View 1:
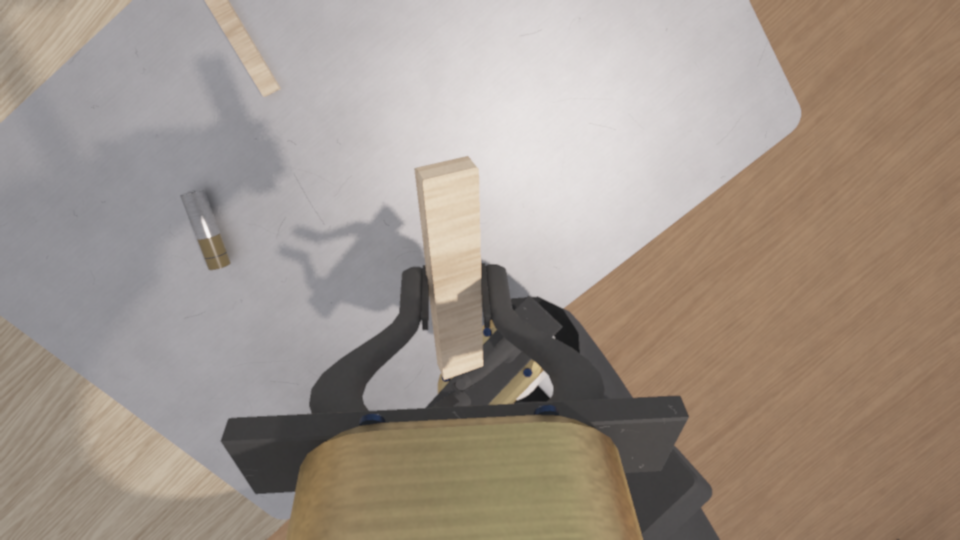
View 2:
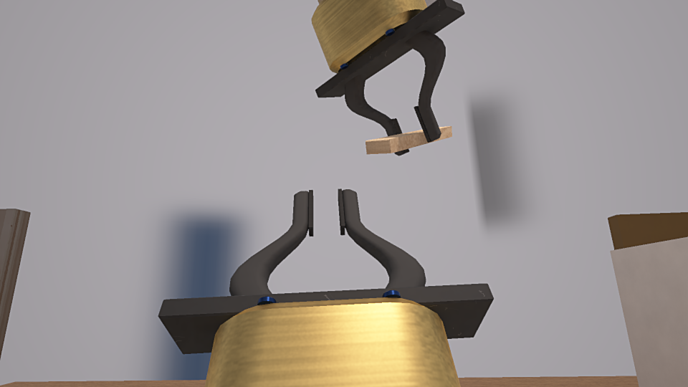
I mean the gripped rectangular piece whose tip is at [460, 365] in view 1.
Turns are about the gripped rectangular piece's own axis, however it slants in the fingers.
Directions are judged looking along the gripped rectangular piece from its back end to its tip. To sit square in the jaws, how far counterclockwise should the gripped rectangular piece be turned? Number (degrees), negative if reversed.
-19
